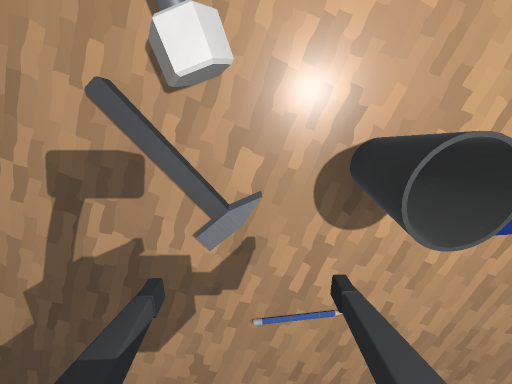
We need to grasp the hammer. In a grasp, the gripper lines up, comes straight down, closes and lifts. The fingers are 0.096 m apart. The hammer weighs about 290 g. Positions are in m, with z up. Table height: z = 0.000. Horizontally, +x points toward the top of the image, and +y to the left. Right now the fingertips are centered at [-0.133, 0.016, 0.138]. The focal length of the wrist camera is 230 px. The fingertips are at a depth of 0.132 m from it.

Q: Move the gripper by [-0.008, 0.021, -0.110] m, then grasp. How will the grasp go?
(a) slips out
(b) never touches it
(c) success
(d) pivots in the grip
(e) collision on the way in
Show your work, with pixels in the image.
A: Open fingertips: [180, 219] and [273, 218]
Their height above the table: 0.028 m
Way in: clear.
Between the pads: nothing. They close 0.006 m short of it.
Answer: b

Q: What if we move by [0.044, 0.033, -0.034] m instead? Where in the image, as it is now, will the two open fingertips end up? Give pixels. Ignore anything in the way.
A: [121, 196] and [269, 195]

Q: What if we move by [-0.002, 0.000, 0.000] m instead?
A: [164, 291] and [330, 287]
